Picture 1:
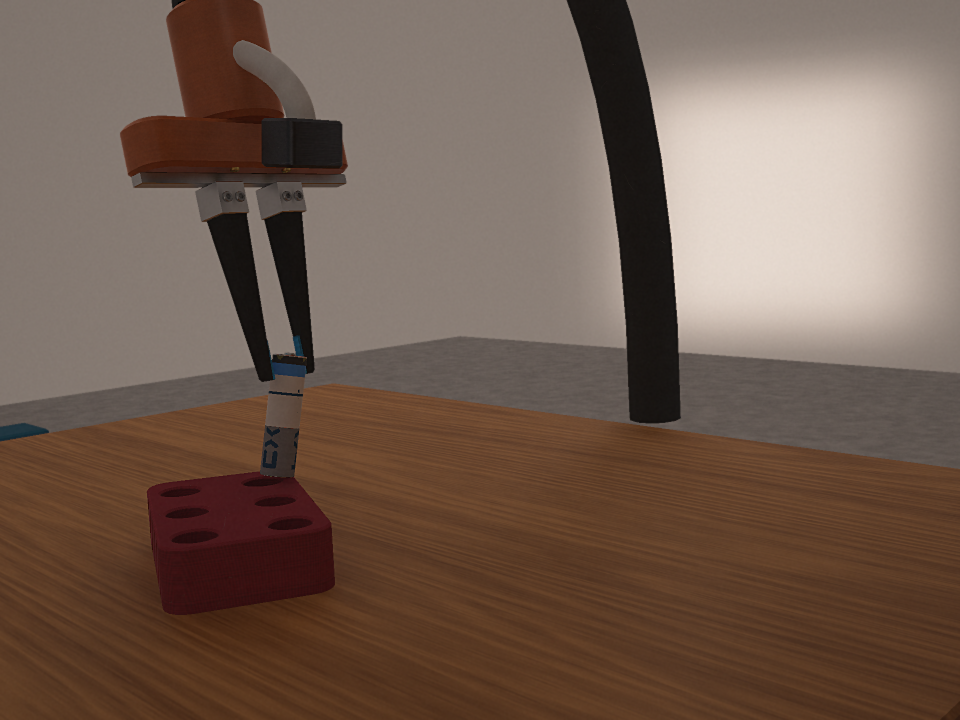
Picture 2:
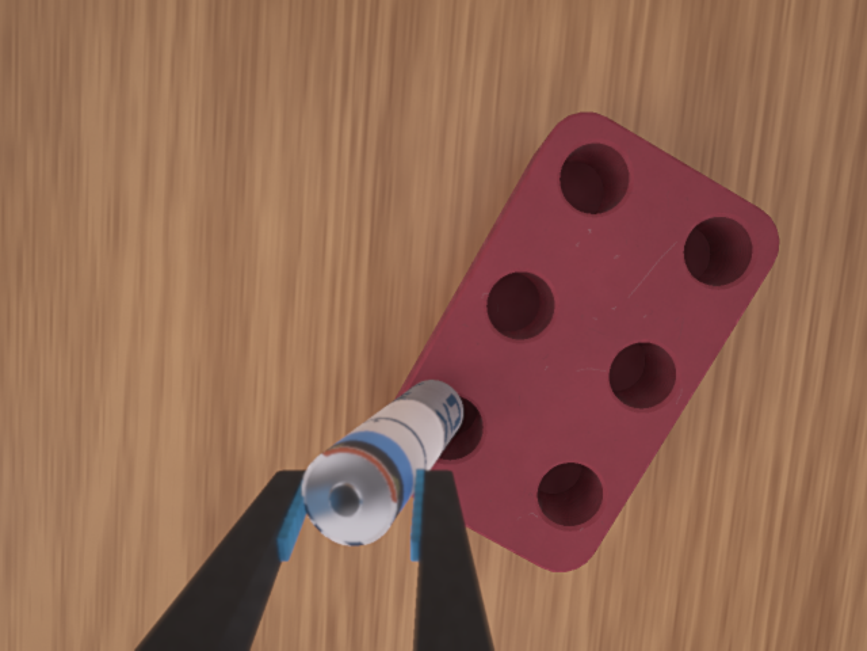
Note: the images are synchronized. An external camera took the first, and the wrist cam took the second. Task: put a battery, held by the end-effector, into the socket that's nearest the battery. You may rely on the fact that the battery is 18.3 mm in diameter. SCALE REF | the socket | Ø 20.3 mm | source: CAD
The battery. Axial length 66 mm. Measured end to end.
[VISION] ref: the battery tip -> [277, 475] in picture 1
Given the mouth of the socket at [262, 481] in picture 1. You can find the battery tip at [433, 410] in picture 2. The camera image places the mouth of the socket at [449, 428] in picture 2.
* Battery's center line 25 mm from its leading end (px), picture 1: [282, 429]
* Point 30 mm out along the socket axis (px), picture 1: [258, 426]
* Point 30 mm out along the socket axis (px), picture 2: [451, 462]
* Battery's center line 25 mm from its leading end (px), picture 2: [409, 434]
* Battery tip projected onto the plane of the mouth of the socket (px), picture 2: [433, 407]
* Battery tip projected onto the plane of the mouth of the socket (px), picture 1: [277, 480]
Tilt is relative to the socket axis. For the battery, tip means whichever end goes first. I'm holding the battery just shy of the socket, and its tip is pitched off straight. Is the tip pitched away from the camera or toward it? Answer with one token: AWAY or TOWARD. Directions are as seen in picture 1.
TOWARD
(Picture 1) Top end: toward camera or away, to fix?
toward
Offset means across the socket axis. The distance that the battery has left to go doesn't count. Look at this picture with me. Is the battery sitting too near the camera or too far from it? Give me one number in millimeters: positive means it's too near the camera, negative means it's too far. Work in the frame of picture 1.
+2.0 mm
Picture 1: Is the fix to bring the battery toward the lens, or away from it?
Away from the lens, 2.0 mm.
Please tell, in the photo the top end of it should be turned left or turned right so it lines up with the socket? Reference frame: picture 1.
left
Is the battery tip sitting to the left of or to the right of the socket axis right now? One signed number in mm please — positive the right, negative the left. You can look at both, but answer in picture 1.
7.9
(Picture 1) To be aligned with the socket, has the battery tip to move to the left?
Yes
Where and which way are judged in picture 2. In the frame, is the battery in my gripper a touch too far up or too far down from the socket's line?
up
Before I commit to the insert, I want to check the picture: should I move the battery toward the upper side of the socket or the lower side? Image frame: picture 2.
Move it toward the lower side in the picture.
